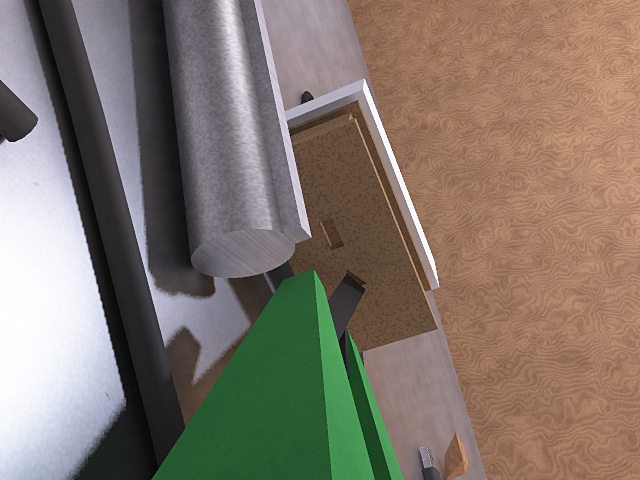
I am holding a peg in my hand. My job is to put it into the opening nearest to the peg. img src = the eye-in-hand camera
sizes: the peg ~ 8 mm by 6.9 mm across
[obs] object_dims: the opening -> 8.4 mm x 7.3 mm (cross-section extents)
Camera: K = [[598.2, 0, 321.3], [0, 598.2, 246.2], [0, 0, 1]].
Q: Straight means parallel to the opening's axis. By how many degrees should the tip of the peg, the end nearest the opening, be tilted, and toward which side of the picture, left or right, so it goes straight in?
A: 7° to the left
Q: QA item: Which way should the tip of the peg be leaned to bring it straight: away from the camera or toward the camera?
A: The tip should be leaned 13° toward the camera.
